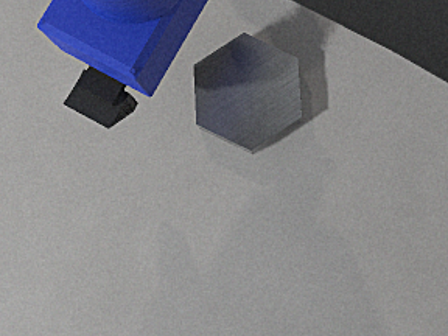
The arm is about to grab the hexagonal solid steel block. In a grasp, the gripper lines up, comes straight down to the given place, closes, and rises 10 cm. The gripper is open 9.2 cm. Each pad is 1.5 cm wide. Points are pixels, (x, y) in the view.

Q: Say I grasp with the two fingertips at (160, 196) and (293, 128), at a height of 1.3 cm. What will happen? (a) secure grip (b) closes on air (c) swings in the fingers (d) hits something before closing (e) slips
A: d
